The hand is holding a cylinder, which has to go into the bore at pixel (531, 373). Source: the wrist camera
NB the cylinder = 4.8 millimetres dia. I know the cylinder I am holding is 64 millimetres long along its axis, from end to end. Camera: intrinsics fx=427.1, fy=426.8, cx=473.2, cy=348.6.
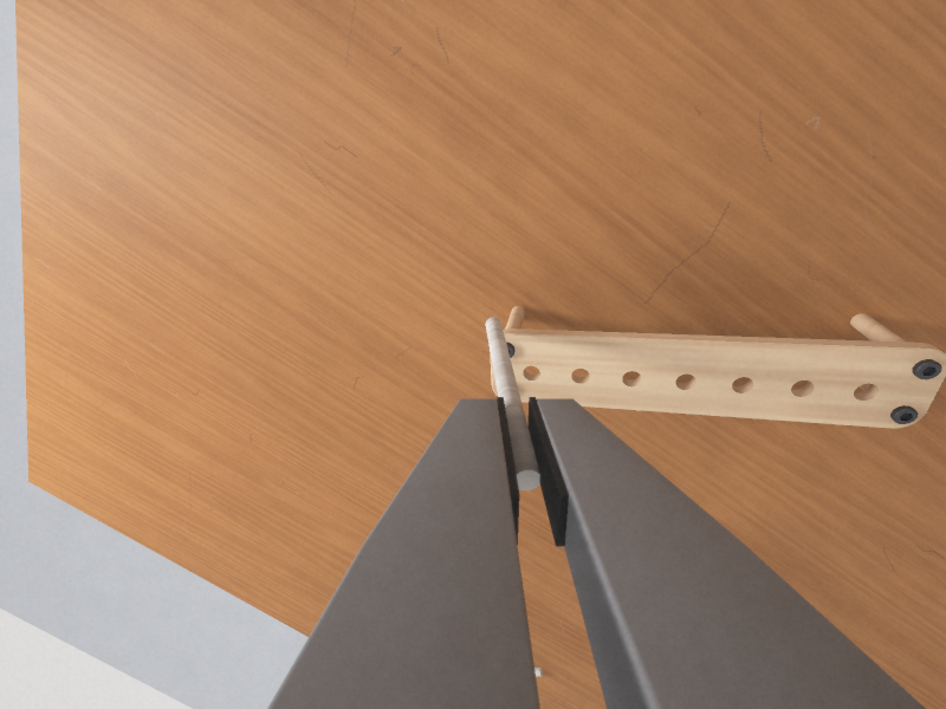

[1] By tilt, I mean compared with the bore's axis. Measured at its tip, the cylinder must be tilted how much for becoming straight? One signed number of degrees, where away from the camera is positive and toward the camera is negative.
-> -4°
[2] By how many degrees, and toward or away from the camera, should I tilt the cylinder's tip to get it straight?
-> 4 degrees, toward the camera.
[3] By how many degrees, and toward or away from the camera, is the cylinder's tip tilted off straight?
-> 4 degrees, away from the camera.
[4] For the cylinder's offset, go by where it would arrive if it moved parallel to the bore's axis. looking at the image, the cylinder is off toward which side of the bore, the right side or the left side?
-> the left side
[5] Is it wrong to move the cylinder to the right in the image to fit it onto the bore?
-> No
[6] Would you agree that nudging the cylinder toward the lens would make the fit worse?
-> Yes
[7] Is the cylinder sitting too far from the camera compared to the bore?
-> No
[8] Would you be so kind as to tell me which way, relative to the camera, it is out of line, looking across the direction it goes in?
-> Toward the camera
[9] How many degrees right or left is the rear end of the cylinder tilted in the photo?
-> 15° right.
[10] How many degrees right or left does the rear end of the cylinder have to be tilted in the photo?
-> 15° left.
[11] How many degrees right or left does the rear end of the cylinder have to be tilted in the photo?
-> 15° left.
